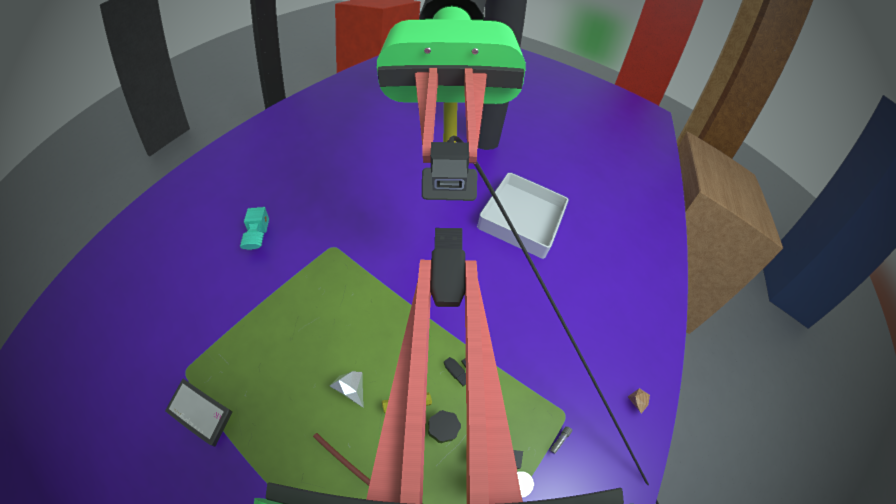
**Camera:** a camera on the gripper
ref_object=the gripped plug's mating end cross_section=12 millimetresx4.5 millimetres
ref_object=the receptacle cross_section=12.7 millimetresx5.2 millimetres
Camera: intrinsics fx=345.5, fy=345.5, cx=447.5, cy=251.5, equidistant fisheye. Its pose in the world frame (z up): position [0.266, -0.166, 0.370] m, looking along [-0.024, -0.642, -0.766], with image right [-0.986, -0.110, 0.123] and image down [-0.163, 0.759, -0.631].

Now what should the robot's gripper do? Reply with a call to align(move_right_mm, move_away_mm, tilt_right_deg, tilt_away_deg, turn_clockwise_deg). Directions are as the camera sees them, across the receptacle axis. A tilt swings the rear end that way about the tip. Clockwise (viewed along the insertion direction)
align(0.0, 0.0, 0, 0, 0)

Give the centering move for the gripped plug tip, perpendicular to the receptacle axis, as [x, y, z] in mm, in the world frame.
[0.0, 0.0, 0.0]

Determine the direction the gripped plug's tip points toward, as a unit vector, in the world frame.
[0.11, -0.99, 0.11]

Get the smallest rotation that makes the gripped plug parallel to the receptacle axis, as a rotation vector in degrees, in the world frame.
[0, 0, 0]
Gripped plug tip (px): (448, 230)
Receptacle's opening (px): (449, 184)
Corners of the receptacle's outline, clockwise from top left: (436, 180), (462, 180), (461, 187), (436, 187)
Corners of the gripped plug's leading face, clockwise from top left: (435, 227), (462, 227), (461, 233), (435, 233)
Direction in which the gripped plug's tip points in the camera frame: [0.01, -0.83, 0.55]
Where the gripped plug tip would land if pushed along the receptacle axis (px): (449, 184)
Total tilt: 0°
